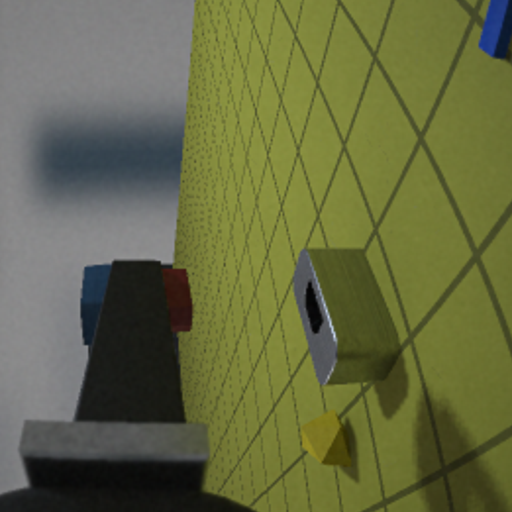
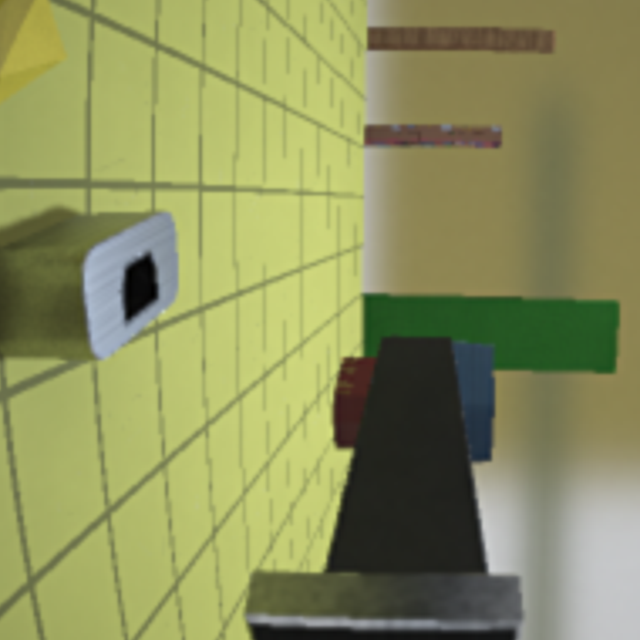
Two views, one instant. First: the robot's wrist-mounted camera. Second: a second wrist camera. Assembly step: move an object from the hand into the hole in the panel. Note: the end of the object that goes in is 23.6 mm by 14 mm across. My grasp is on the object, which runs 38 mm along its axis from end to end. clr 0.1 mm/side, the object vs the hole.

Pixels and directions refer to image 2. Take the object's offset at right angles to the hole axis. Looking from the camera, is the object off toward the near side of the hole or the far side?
Near side
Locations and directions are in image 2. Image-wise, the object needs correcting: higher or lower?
Higher
